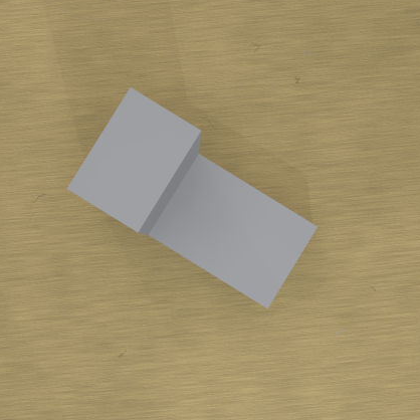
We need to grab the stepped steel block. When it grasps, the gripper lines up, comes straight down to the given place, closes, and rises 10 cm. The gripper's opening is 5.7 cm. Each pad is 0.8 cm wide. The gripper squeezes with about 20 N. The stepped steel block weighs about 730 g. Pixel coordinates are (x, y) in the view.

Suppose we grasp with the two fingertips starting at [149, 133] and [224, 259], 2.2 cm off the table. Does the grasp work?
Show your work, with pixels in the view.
Way in: a finger hits the stepped steel block at [129, 113].
Answer: No
